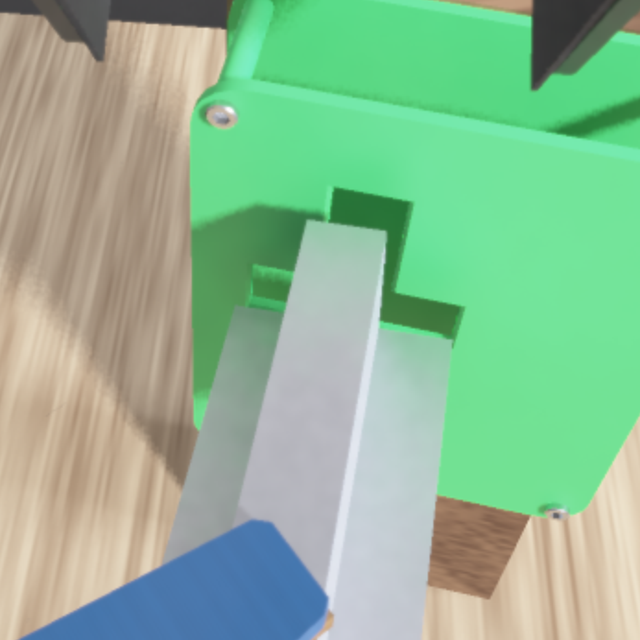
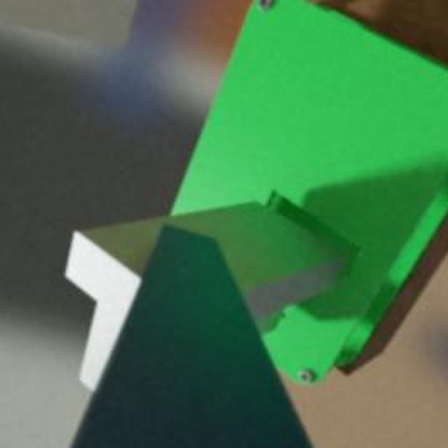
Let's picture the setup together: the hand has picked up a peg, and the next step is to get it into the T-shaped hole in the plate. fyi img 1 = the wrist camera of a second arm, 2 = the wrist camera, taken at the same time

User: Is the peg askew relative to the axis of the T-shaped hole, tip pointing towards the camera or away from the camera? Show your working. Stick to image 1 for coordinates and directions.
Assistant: If it were straight, the peg would be seen about 55° from end-on
It's seen about 53° from end-on
Its tail end leans 55 - 53 = 2° towards the camera, so its tip points away from the camera
So: Away

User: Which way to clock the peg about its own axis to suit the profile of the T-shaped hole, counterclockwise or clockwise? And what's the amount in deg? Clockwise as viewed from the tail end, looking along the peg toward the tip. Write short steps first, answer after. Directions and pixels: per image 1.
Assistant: Across its tip, its midline runs from (233, 282) to (456, 317)
Matched to the T-shaped hole, that would run from (233, 278) to (455, 322)
So it's rolled about 4° counterclockwise
So: Clockwise, 4 deg

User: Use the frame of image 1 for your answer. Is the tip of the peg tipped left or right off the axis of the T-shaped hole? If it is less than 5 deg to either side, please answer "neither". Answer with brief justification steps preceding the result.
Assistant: Tip at (343, 299)
30 mm back along its center line: (311, 459)
If it were straight, that would be at (310, 463)
The difference has a component of 0.7 px right
At about 6.75 px/mm, that's 0.7 / 6.75 = 0.1 mm
Its tail end leans asin(0.1 / 30) = 0° that way
So: neither

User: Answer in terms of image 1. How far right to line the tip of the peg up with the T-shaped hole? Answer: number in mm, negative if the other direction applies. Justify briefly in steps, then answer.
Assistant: Tip at (343, 299), T-shaped hole at (358, 266)
Gap along the axis ≈ 8.8 mm
Pushed straight in, it lands at (351, 258)
Its miss has a component of 8.4 px left
Scale that way ≈ 5.79 px/mm
Offset = 8.4 / 5.79 = 1.5 mm
So: 1.5

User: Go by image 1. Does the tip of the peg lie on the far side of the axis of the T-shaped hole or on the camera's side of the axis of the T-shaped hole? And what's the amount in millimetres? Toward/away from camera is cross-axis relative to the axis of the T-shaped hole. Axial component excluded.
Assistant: Camera's side, 1.7 mm
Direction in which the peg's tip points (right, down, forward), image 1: [0.20, -0.67, 0.71]
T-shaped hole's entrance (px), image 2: (292, 264)
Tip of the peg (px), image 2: (280, 275)
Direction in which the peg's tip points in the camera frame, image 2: [0.61, -0.22, 0.76]
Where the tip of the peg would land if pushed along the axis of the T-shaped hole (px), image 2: (293, 271)
